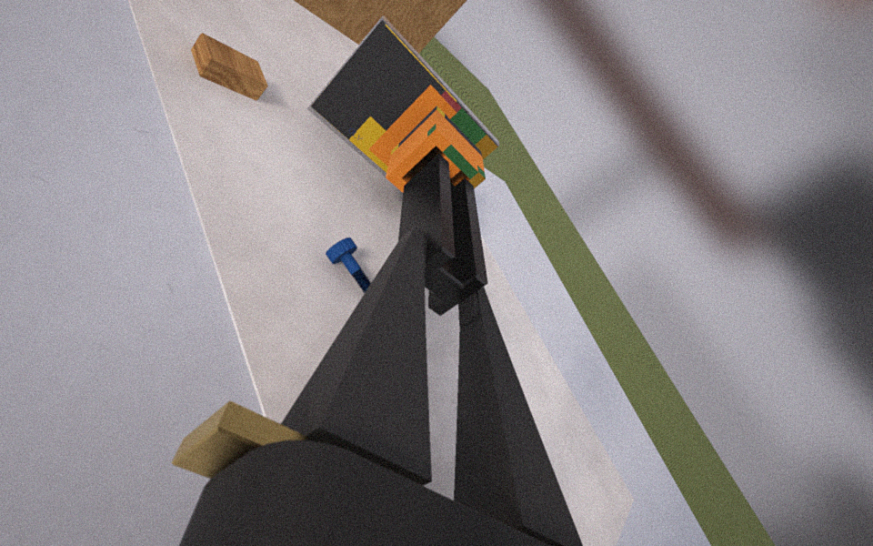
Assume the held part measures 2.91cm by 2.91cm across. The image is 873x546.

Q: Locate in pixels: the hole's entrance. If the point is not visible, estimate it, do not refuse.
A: [435, 178]

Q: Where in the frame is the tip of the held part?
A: [438, 185]

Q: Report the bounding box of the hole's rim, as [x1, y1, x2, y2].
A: [402, 149, 468, 205]

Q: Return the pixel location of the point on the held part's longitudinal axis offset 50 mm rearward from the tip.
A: [439, 234]

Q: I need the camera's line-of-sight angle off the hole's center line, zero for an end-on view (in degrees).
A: 27°

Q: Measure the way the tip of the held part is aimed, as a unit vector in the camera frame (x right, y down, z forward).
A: [-0.02, -0.64, 0.76]

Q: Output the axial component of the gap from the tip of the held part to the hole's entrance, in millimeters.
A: 8 mm

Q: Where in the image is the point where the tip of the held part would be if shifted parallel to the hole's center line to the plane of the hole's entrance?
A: [438, 178]

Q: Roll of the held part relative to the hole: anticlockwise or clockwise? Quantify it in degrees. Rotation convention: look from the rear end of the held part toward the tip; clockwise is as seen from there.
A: 0°

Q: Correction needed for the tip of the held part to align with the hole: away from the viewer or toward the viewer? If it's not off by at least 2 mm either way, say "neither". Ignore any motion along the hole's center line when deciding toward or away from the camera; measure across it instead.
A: neither

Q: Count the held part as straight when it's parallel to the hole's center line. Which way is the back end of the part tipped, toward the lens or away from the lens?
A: Away from the lens

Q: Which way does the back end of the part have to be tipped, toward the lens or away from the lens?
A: Toward the lens
